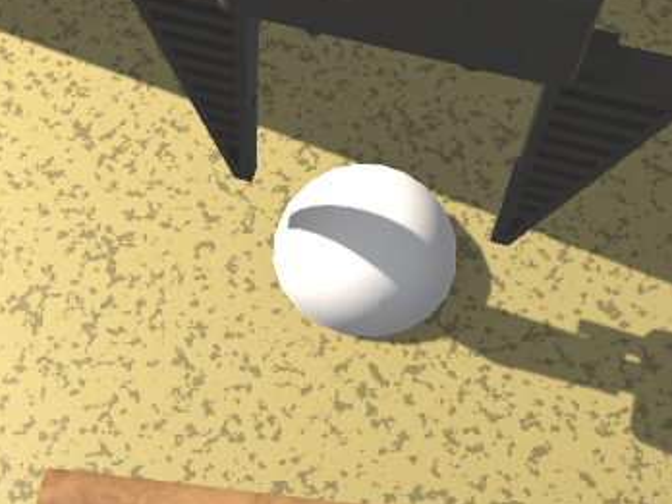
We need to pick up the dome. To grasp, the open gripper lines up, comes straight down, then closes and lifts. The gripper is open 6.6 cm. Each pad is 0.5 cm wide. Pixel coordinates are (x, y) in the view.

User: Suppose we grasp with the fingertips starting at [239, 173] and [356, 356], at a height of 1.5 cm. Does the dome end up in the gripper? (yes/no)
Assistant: no
